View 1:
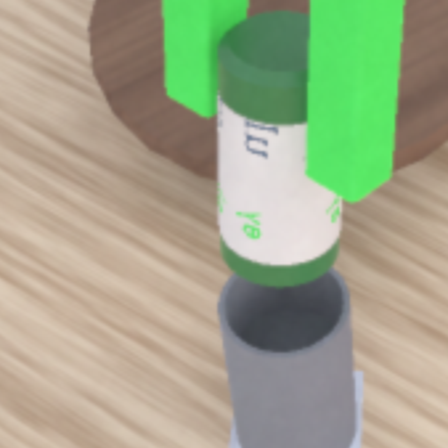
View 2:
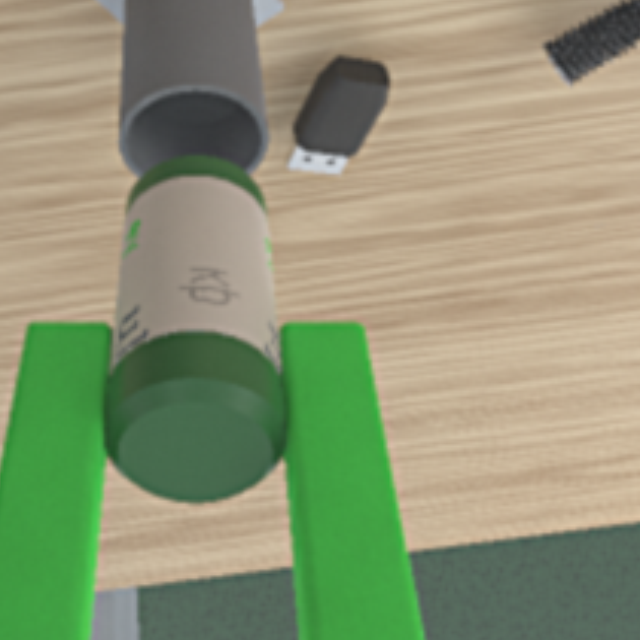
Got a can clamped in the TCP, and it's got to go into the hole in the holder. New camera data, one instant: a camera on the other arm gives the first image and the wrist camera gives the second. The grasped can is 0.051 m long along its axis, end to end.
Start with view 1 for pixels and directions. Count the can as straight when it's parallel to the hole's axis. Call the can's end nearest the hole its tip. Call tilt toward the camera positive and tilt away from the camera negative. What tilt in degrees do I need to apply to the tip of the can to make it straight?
-7°

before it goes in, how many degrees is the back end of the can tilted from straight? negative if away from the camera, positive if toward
-7°

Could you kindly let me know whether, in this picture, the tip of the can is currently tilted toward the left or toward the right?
The tip is tilted toward the left.

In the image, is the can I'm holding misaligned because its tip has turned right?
No

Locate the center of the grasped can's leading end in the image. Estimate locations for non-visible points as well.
[279, 252]

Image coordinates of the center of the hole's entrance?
[284, 303]

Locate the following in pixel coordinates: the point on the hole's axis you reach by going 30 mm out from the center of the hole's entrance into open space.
[273, 205]

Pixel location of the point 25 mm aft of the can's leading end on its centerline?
[281, 154]

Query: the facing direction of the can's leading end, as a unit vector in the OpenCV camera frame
[-0.04, 0.82, 0.57]

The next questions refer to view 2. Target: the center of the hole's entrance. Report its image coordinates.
[193, 142]

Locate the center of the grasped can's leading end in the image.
[196, 205]

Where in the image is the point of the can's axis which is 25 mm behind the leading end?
[195, 310]

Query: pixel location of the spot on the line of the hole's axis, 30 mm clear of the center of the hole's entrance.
[198, 272]

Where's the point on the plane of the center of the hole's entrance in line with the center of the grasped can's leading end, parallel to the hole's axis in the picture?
[193, 141]

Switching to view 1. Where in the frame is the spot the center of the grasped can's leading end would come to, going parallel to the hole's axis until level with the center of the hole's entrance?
[284, 302]

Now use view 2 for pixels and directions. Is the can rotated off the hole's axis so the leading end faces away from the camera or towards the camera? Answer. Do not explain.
Away
